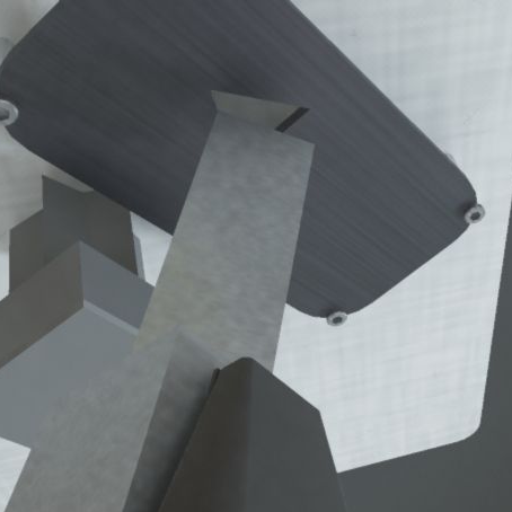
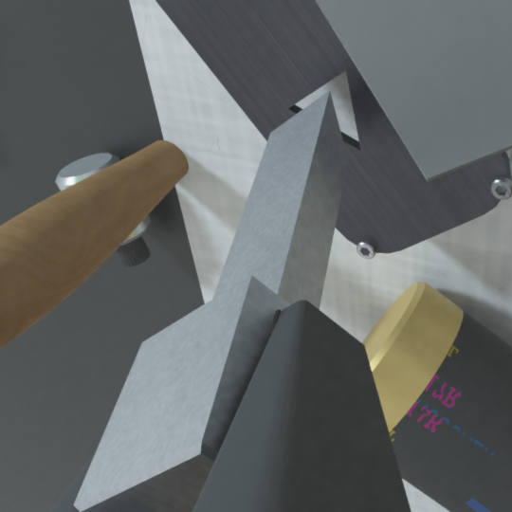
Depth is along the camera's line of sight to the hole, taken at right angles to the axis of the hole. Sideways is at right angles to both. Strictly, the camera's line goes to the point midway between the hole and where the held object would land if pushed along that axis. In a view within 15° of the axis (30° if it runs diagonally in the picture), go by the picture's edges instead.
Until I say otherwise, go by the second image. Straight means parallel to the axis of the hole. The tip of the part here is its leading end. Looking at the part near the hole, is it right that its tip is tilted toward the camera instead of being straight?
No

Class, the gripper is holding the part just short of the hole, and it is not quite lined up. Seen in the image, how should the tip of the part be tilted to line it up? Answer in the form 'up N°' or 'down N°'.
down 17°
